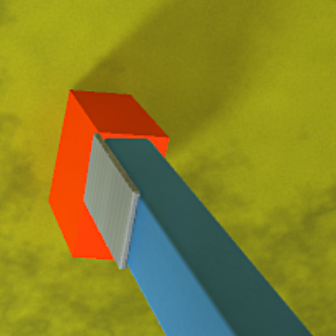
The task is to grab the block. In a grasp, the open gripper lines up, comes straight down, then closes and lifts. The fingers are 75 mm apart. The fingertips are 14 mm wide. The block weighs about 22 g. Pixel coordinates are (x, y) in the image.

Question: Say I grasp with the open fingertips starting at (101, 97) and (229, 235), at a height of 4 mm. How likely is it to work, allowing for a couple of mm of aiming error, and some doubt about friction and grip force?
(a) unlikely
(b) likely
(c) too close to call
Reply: a
